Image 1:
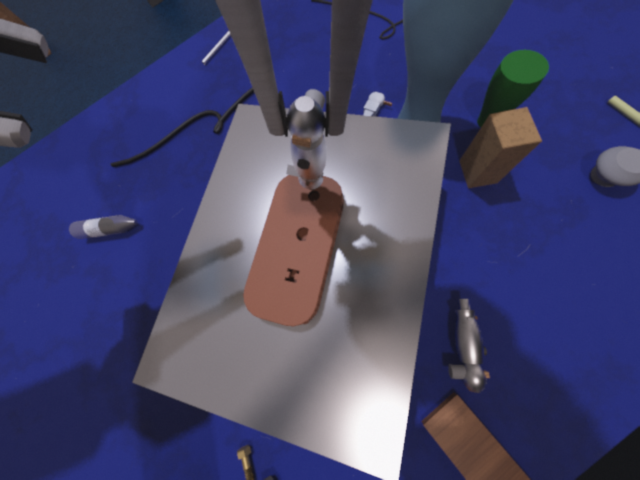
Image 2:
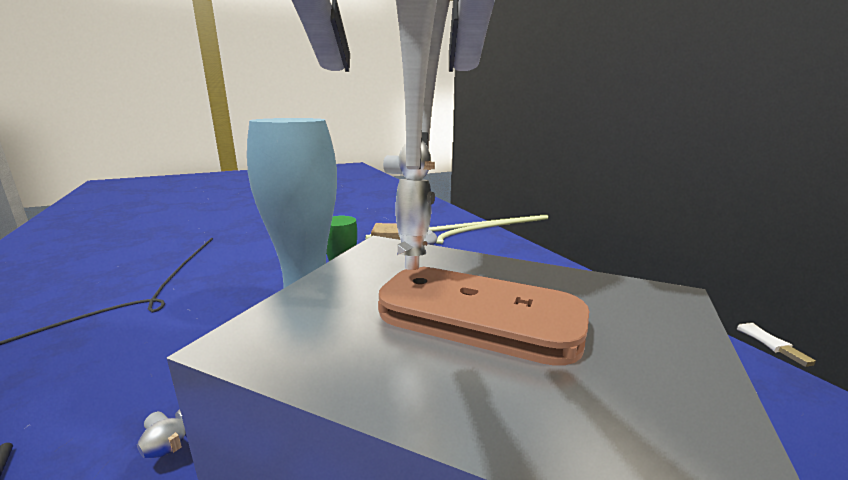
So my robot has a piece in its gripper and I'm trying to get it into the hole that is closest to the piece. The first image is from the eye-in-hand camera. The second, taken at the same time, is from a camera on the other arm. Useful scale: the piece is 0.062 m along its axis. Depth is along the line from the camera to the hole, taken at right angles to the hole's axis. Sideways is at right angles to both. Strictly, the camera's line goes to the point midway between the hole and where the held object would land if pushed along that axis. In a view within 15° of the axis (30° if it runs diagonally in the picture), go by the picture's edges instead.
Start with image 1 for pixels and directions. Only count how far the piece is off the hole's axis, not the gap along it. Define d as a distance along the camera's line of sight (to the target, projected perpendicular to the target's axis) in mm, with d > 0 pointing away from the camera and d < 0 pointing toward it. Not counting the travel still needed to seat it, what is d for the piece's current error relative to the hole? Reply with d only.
3.9
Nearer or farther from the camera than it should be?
farther
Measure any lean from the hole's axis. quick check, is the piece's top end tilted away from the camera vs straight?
no
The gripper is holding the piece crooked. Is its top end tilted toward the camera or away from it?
toward
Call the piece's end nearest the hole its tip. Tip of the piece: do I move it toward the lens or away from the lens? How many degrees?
Toward the lens, 3.0°
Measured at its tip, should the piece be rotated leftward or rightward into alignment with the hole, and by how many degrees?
Rightward, 7.9°
